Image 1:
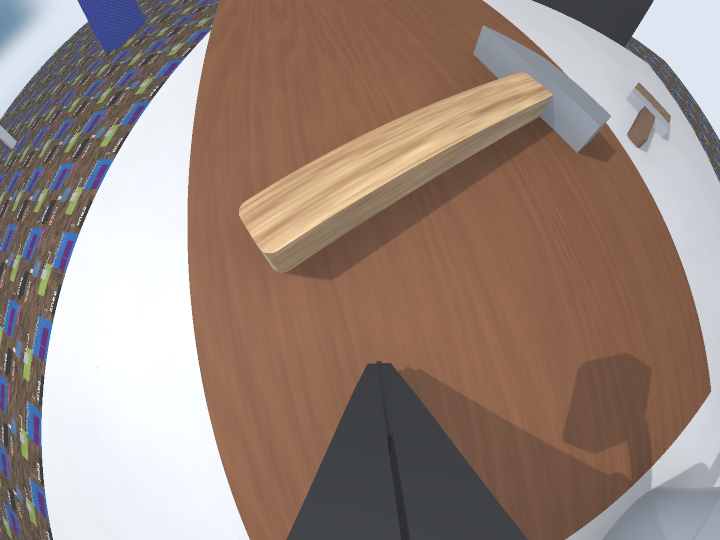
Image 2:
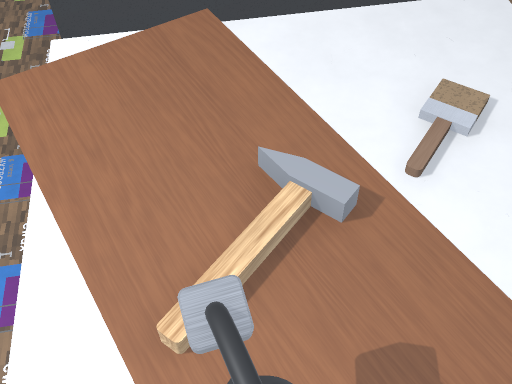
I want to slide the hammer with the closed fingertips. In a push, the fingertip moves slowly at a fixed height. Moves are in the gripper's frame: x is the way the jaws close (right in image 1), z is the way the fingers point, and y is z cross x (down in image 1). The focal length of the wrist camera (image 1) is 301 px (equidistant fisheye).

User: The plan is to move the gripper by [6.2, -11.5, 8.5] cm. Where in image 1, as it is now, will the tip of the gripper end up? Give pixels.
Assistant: [473, 110]

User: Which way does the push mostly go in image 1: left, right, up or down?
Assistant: up

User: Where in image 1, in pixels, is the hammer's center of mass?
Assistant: [539, 93]

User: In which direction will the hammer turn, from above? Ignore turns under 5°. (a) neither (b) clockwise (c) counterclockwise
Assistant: b

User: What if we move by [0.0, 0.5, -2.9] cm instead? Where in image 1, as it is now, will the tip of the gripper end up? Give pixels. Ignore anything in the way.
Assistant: [383, 448]
